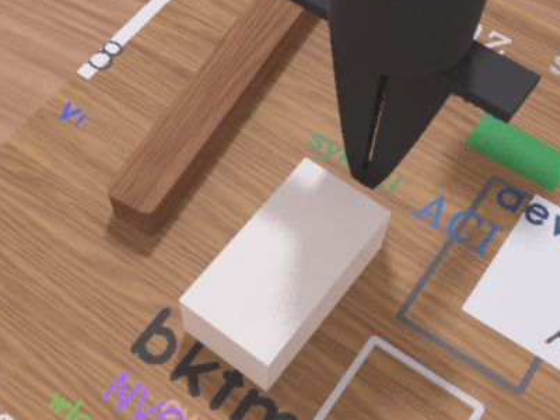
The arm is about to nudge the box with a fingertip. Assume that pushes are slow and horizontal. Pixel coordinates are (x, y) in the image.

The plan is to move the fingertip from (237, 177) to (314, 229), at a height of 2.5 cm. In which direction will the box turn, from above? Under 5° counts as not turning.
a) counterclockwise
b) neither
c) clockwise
c
